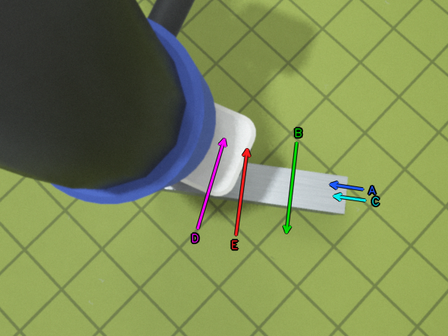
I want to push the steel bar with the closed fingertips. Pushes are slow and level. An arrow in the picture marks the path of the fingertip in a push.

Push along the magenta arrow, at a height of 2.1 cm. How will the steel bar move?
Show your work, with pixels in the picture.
The push goes from (197, 228) to (224, 139).
In the picture, it goes mostly up.
The center of mass is at (246, 183).
The push's line passes left of the center of mass.
Pushing up, left of the center of mass, turns it clockwise.
Answer: It slides, and turns clockwise by about 40° (seen from above).
